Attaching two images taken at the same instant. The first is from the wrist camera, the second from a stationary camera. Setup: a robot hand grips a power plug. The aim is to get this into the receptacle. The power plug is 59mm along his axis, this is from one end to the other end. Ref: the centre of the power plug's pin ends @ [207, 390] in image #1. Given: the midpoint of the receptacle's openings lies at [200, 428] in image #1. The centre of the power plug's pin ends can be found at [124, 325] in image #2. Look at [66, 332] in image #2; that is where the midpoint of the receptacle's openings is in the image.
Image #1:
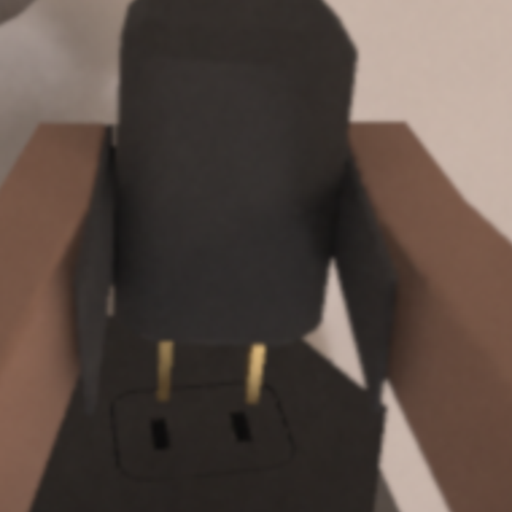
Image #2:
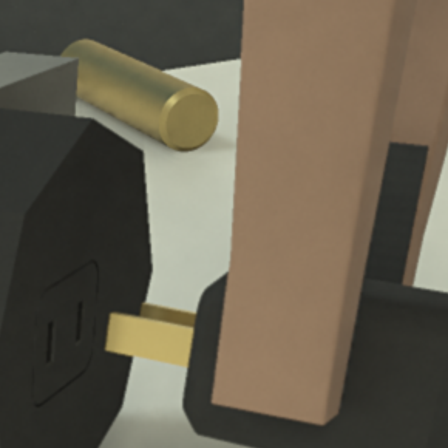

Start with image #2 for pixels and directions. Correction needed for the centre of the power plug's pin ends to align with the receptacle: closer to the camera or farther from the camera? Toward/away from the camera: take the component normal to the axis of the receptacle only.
Farther
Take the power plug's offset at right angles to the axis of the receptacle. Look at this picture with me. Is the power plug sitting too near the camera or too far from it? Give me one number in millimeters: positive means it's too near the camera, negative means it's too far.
+1.6 mm
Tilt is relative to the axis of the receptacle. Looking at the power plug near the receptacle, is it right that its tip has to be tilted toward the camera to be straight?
Yes
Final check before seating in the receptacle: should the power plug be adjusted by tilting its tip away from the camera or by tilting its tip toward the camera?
It should be adjusted by tilting its tip 3° toward the camera.
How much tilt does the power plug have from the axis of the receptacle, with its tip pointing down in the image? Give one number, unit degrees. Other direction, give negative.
-1
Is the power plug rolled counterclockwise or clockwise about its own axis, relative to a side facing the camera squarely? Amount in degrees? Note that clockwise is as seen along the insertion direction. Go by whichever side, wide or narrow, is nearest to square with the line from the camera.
Counterclockwise, 13°
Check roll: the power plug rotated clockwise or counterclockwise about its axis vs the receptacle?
Clockwise
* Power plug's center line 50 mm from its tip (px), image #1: [233, 71]
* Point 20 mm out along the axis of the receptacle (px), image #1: [201, 328]
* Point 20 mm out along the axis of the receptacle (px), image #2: [174, 352]
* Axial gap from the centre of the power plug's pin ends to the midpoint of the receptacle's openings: 10.8 mm
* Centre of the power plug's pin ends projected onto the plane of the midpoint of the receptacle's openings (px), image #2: [66, 315]
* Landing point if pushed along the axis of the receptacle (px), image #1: [206, 442]
